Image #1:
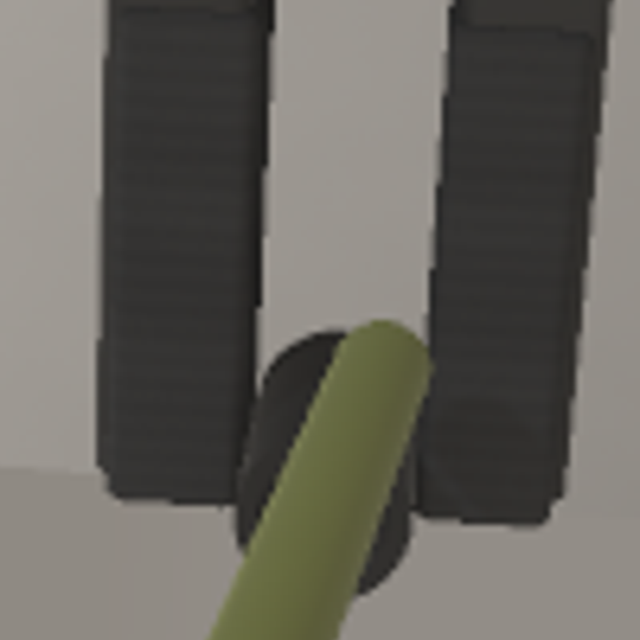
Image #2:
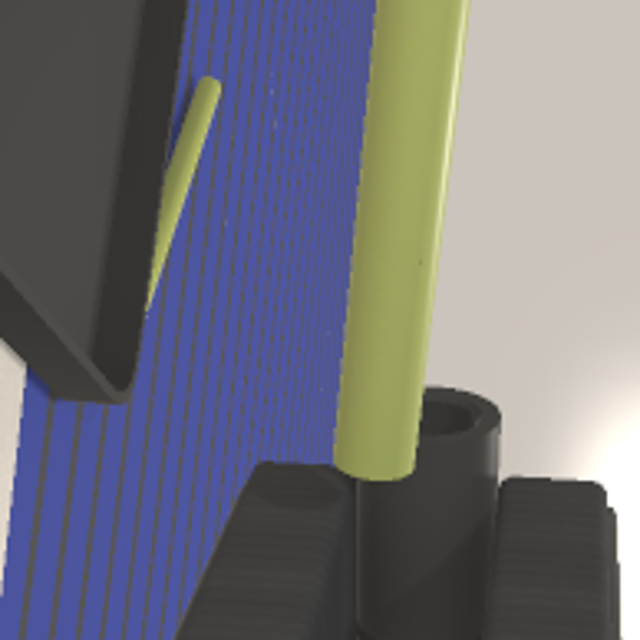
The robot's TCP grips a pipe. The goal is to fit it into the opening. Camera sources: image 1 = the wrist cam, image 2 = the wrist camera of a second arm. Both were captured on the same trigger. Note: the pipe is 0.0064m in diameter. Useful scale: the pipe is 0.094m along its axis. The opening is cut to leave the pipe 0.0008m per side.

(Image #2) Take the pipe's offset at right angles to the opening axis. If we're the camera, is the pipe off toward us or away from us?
toward us
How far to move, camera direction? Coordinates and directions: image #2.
11 mm away from the camera.
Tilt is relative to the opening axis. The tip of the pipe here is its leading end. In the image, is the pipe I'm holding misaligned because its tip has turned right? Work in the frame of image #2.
No
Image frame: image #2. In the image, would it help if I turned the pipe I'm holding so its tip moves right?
Yes
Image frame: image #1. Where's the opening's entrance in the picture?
[322, 520]
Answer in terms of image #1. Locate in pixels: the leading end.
[382, 367]
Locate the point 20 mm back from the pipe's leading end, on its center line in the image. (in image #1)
[341, 470]
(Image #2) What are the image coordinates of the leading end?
[373, 462]
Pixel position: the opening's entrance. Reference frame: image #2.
[429, 413]
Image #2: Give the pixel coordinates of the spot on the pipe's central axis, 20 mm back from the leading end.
[400, 212]
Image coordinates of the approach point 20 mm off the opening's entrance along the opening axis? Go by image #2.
[435, 177]
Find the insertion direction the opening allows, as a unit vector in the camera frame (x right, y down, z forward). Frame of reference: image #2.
[-0.04, 0.89, 0.45]
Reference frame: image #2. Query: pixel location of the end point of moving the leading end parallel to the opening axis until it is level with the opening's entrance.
[373, 467]
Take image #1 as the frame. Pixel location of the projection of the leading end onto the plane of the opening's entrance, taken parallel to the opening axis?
[383, 364]
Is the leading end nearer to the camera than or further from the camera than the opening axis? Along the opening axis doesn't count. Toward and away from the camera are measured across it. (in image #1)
nearer
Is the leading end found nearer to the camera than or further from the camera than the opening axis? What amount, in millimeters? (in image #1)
nearer, 11 mm
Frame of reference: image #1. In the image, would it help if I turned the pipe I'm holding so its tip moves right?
No
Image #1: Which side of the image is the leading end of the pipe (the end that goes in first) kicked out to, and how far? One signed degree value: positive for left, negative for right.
-5°
